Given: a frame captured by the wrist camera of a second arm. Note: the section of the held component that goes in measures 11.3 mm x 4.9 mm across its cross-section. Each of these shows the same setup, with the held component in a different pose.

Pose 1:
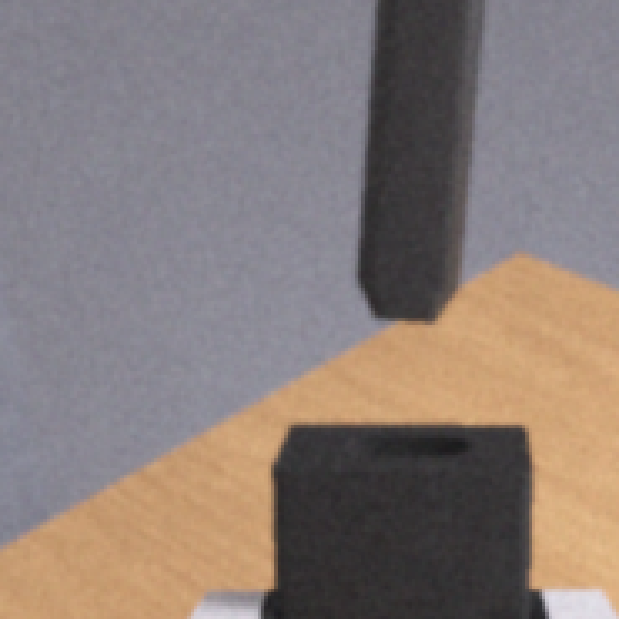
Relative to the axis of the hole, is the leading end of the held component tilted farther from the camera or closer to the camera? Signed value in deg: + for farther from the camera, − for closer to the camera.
-3
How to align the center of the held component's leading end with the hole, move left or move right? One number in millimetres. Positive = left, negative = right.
0
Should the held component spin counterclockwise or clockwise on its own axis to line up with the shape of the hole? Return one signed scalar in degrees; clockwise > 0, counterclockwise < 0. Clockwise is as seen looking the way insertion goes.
0
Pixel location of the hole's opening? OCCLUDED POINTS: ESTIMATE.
(405, 446)

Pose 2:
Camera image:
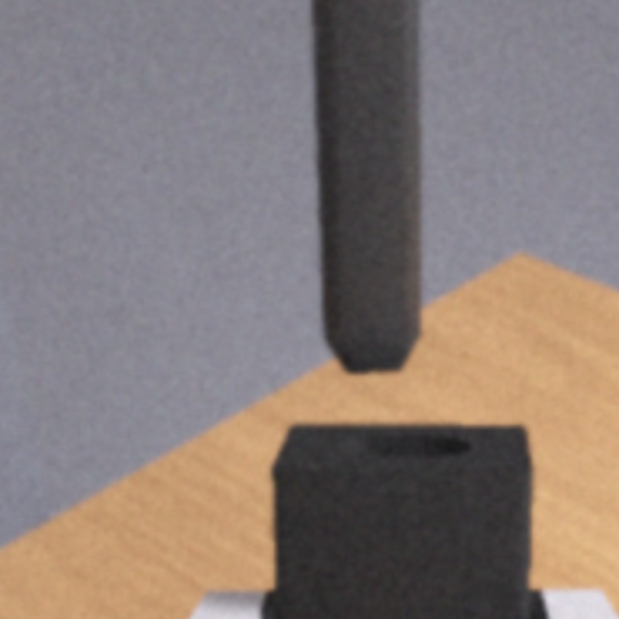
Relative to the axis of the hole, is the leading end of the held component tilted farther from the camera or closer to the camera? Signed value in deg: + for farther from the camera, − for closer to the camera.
6
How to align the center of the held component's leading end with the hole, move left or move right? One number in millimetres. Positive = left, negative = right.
-4
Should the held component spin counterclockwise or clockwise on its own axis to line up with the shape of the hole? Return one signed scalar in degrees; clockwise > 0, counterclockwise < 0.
10
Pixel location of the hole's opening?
(405, 446)

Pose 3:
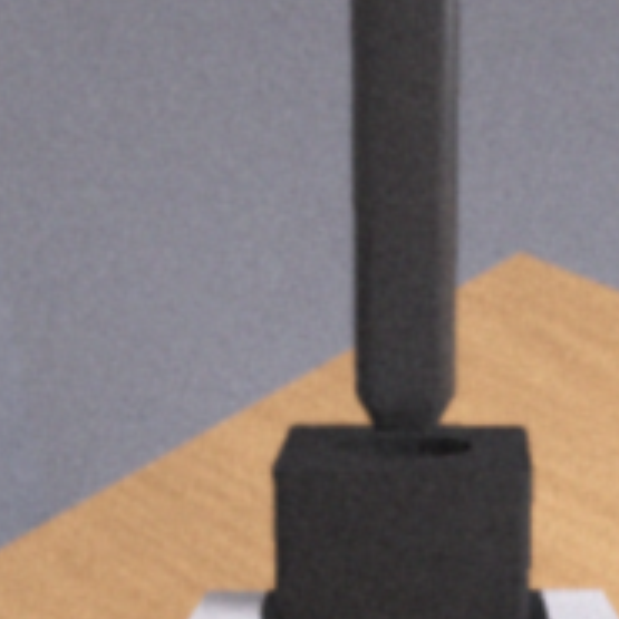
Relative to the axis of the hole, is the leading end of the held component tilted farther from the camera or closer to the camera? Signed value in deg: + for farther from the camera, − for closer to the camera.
0
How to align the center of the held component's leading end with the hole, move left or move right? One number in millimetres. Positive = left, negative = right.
0
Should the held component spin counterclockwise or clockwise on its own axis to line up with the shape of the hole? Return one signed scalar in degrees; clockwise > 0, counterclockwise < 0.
0
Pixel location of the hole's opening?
(405, 446)
